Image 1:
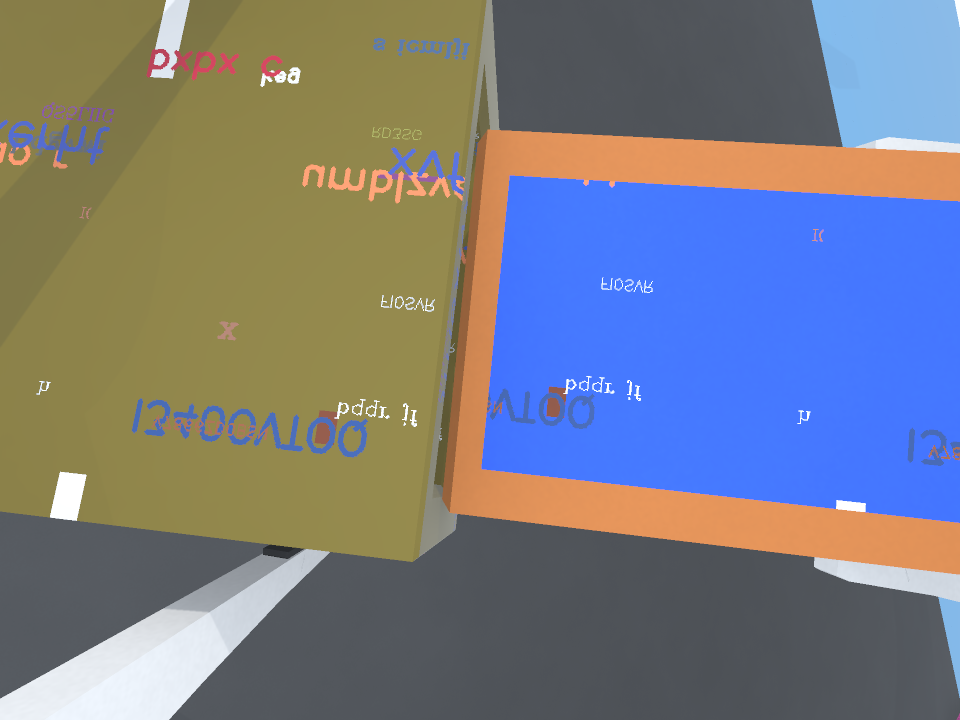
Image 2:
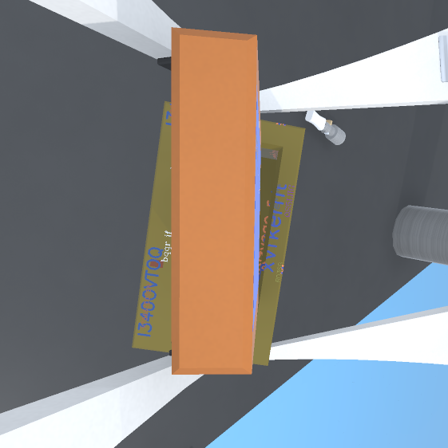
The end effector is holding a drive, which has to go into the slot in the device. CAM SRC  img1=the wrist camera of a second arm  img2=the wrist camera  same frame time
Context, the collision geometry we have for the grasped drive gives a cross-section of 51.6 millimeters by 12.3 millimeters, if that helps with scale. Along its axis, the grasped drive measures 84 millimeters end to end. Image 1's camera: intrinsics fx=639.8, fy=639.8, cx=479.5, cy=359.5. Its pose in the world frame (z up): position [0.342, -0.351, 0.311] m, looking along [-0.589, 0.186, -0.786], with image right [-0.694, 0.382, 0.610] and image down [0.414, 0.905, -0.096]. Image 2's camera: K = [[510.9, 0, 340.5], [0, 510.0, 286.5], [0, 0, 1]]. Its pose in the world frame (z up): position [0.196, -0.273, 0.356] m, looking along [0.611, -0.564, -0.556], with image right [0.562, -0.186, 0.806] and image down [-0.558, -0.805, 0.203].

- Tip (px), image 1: (464, 322)
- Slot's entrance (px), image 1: (466, 288)
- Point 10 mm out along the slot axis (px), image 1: (535, 294)
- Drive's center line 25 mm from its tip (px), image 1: (642, 338)
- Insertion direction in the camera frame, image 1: [-0.99, -0.10, 0.08]
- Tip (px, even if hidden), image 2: (239, 219)
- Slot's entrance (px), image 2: (236, 235)
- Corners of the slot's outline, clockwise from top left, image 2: (222, 139), (278, 150), (250, 327), (196, 319)
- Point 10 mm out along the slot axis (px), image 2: (233, 236)
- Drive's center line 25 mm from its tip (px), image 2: (235, 217)
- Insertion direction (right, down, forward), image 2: [-0.11, -0.11, 0.99]
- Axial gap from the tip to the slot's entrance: 0.0 cm
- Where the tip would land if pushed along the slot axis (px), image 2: (239, 219)
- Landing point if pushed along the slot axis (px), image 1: (462, 322)
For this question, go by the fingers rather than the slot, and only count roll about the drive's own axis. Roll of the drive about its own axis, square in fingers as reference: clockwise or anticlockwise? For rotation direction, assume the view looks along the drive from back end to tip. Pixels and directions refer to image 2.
Clockwise
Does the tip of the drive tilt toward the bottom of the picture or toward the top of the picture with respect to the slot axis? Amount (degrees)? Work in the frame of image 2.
0 degrees
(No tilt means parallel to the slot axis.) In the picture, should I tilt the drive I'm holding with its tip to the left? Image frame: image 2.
No
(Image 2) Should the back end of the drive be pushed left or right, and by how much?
Left, 2°
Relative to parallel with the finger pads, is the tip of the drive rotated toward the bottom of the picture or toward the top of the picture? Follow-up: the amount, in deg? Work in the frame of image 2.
0 degrees
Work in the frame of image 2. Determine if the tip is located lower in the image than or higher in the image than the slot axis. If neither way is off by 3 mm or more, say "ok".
Higher
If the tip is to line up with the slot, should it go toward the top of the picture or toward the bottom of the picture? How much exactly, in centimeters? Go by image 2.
0.5 cm down
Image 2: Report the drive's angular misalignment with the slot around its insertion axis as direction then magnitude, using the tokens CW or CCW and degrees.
CCW 8
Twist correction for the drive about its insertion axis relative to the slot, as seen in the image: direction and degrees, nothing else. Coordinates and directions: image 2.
clockwise 8°
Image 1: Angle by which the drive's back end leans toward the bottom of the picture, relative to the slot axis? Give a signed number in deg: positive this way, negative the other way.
0
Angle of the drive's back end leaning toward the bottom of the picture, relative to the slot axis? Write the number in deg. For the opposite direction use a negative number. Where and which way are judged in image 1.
0
